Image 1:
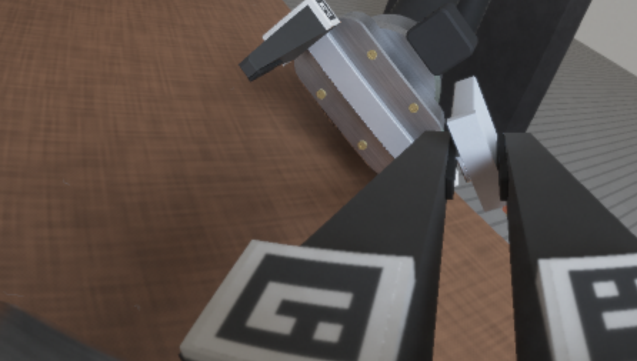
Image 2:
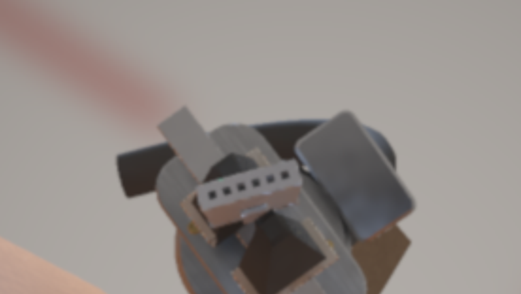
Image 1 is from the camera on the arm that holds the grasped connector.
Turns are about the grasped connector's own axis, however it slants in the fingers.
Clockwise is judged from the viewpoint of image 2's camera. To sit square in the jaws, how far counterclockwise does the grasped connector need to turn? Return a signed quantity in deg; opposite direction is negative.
20.5

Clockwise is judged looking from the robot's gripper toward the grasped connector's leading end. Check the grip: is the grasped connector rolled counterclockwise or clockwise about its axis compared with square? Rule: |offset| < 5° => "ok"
counterclockwise

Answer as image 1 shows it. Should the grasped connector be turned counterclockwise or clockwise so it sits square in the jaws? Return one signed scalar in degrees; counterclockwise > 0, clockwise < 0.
-20.5

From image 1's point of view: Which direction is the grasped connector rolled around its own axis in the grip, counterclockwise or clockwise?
counterclockwise
